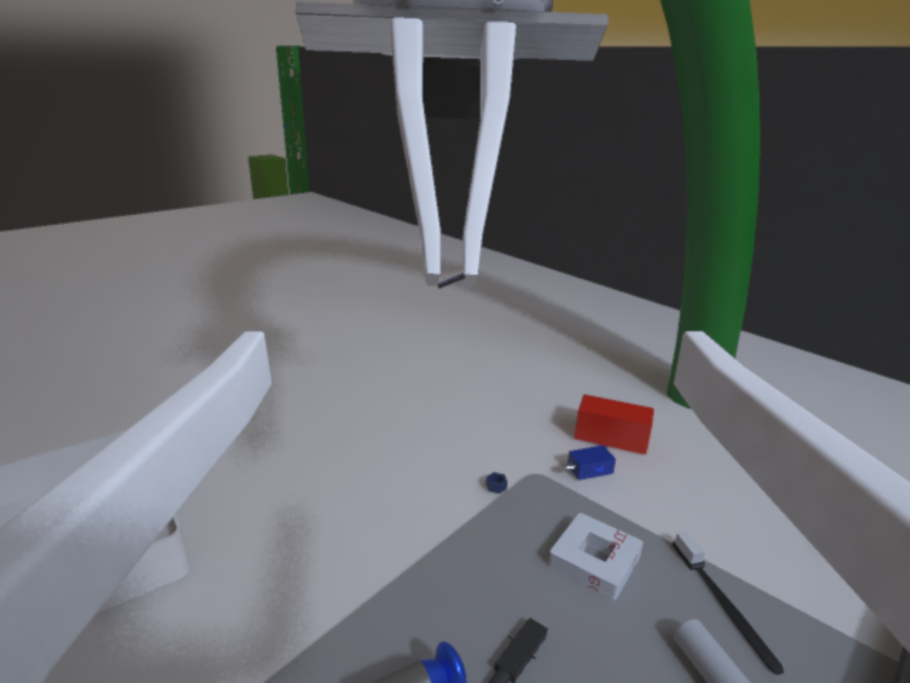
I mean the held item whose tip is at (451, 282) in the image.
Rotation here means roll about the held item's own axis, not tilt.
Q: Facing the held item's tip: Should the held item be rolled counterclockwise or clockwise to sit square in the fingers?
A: Clockwise

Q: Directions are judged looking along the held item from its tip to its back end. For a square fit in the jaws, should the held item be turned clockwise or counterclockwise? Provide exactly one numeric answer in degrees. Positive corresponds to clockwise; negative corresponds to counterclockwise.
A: +23
